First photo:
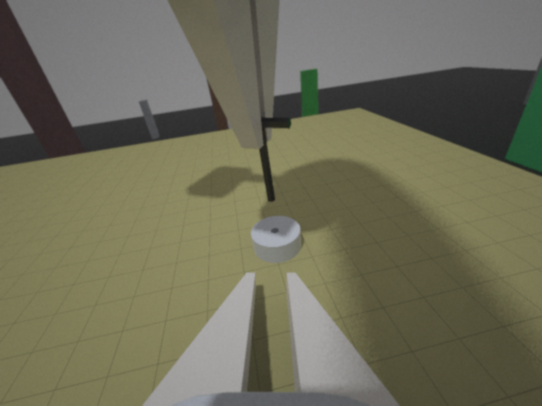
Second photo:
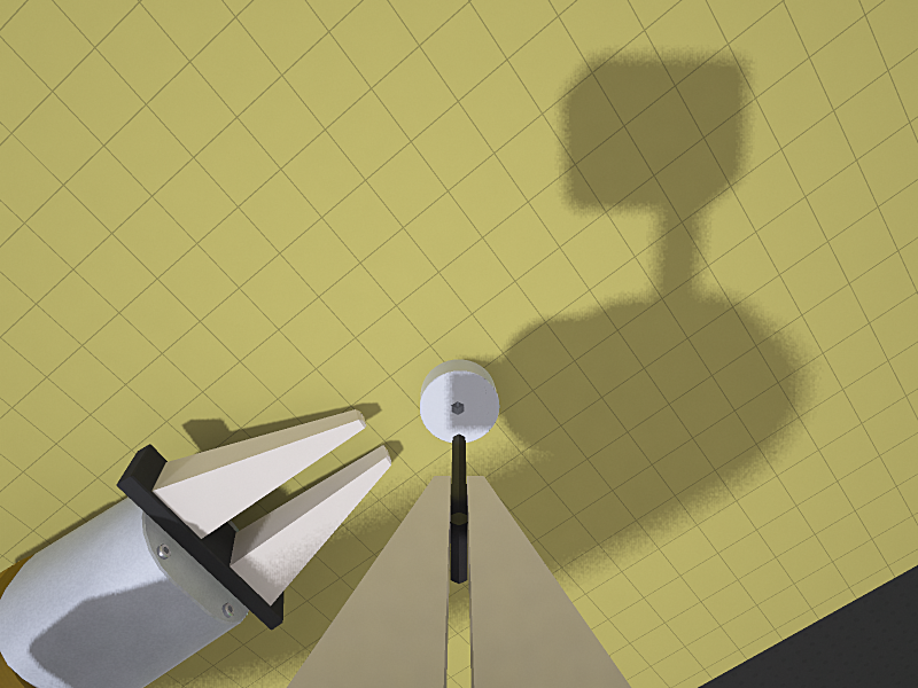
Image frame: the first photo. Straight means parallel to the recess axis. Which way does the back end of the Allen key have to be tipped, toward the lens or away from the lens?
Away from the lens

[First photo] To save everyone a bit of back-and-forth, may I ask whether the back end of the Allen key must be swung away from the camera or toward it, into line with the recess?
Away

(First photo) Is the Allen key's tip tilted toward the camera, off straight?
No.

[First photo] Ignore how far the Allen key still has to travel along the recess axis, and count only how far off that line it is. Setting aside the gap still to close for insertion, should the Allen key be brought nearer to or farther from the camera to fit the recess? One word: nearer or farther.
farther
